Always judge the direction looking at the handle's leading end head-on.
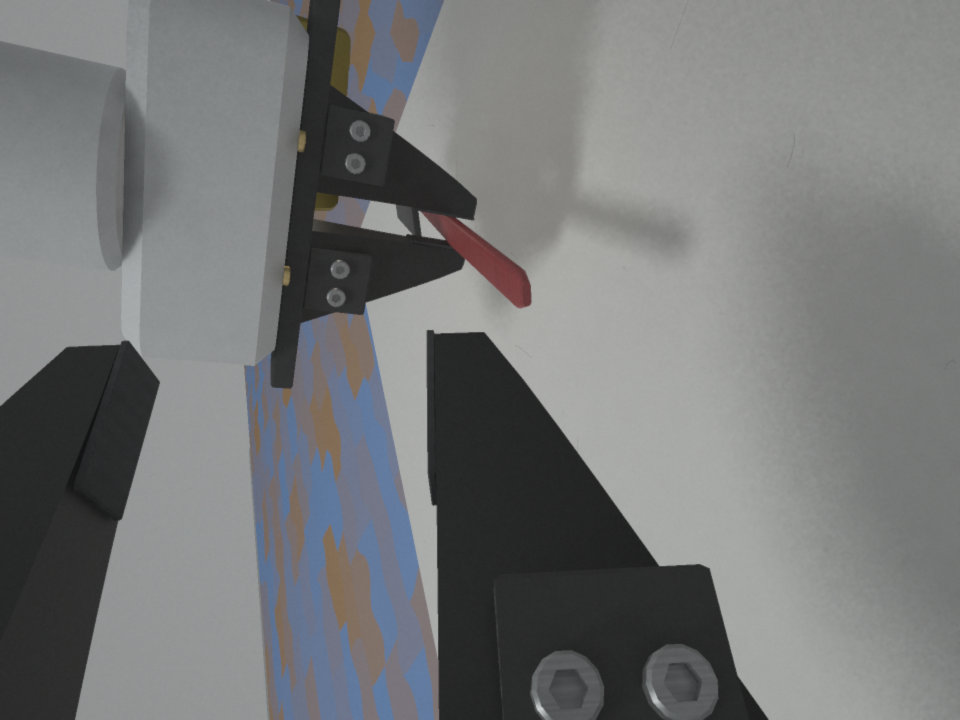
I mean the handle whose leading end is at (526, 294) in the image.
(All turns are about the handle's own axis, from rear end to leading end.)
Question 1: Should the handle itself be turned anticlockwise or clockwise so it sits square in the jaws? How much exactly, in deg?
clockwise, 18 degrees

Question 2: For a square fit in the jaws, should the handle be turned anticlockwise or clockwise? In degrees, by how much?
clockwise, 18 degrees
